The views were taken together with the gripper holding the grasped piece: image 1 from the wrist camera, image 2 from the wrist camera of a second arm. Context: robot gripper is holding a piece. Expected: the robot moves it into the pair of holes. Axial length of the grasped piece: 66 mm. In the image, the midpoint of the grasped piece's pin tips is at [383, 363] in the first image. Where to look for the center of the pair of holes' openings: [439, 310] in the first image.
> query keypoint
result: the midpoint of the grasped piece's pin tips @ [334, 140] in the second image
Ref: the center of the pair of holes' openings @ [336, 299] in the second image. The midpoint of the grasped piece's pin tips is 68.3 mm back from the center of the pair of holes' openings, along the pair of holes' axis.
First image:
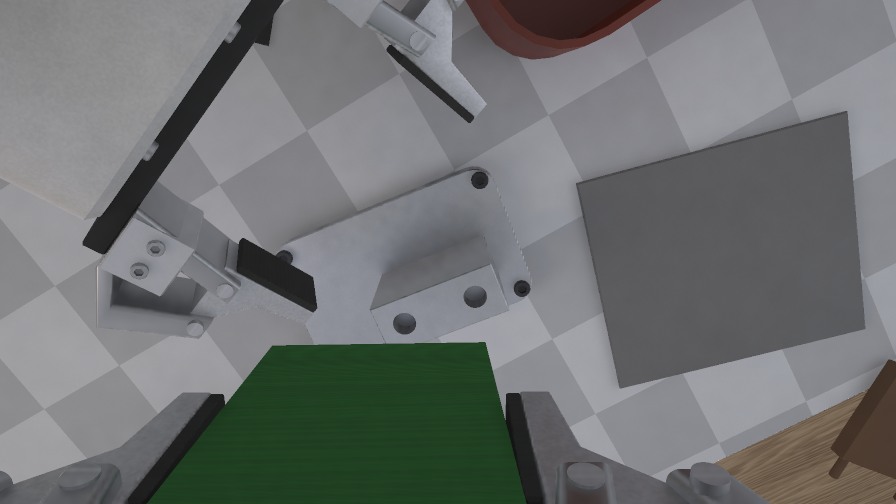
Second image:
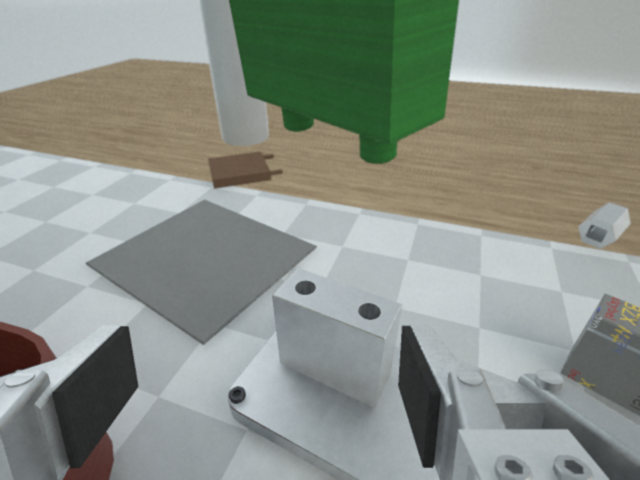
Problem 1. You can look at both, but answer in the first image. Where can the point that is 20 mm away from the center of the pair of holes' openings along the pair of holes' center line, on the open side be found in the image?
[439, 332]
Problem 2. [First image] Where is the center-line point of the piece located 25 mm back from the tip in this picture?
[372, 412]
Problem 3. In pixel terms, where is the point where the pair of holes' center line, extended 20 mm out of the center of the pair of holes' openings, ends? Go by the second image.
[337, 257]
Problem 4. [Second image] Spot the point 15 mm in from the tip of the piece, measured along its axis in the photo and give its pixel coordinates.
[330, 71]
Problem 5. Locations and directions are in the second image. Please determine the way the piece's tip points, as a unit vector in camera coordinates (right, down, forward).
[0.08, 0.79, 0.61]
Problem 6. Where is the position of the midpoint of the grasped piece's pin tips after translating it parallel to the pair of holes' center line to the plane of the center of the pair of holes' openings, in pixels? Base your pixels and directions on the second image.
[332, 336]
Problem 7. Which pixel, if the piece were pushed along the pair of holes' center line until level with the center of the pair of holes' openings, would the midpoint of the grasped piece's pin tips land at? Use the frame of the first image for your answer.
[404, 275]
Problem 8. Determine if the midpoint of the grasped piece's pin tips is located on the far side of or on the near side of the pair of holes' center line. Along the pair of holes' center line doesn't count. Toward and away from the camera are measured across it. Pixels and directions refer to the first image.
near side
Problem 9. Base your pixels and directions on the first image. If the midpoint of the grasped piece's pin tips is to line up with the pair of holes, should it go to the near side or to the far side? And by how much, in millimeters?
far side, 11.2 mm
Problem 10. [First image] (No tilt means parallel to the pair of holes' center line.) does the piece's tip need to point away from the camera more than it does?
no
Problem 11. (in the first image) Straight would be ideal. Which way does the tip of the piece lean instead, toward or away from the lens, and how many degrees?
Away from the lens, 4.5°
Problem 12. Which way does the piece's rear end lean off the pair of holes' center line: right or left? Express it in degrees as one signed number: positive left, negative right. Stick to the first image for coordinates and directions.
-0.6
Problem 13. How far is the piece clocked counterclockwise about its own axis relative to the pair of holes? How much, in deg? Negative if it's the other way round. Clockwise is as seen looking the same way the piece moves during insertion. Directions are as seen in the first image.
-21.6
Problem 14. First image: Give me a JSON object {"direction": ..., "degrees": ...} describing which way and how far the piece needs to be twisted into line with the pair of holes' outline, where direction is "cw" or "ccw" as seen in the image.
{"direction": "ccw", "degrees": 21.6}
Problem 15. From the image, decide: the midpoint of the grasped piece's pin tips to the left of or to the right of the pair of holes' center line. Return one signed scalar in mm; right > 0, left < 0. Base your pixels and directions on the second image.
-1.3
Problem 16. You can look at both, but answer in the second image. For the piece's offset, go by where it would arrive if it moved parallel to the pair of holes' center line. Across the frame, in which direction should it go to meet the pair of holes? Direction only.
right
